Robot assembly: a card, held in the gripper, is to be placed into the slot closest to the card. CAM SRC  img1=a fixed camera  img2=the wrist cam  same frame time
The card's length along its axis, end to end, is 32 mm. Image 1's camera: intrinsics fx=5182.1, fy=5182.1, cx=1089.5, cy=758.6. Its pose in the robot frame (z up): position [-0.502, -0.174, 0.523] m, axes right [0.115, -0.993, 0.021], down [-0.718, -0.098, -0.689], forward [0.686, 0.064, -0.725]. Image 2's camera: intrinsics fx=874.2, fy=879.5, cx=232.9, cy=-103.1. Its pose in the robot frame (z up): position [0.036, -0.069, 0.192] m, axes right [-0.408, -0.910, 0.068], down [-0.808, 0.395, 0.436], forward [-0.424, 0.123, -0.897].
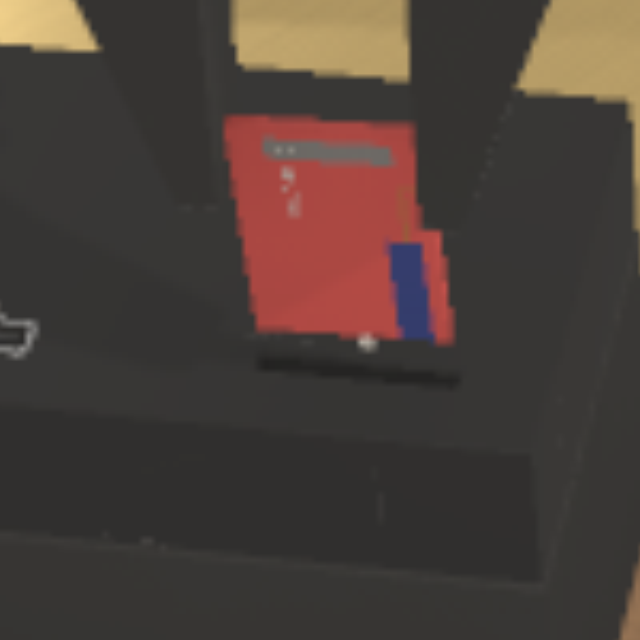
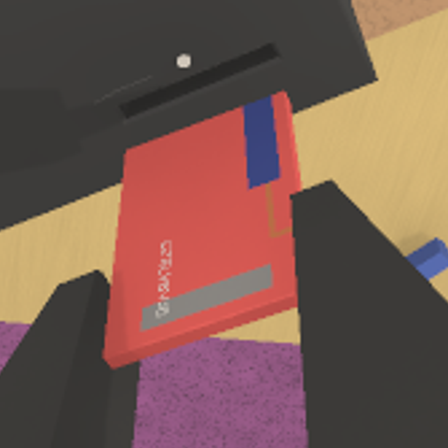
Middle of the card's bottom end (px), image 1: x=354, y=330
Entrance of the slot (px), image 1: x=358, y=369
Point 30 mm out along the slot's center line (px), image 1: x=338, y=182
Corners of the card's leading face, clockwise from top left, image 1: x=260, y=318, x=452, y=331, x=449, y=343, x=256, y=329
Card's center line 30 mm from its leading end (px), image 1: x=326, y=138
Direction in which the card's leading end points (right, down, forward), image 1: [0.01, 0.70, 0.71]
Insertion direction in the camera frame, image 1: [-0.02, 0.69, 0.72]
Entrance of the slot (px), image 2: x=197, y=84
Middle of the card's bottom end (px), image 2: x=206, y=125
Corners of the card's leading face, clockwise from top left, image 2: x=125, y=149, x=284, y=89, x=289, y=100, x=132, y=159
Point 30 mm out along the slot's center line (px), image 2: x=206, y=249
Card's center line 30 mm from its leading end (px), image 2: x=208, y=314
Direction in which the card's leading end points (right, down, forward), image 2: [-0.03, -0.44, 0.90]
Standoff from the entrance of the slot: 8 mm
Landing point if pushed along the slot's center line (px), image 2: x=204, y=90
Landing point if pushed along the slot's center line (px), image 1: x=359, y=377
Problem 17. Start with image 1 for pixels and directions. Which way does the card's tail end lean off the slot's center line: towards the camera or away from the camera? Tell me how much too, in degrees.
Away, 1°
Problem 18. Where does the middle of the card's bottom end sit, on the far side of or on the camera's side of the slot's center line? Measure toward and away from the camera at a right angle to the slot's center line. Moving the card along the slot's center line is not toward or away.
Camera's side
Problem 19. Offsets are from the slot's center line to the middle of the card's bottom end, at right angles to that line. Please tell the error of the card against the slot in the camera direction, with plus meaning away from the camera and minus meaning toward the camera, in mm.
-2 mm
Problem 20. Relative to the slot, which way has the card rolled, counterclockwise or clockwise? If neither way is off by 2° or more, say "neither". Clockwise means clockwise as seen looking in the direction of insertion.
neither
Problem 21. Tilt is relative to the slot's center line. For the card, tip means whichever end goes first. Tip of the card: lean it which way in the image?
Left
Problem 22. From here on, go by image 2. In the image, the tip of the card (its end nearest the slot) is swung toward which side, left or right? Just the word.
right
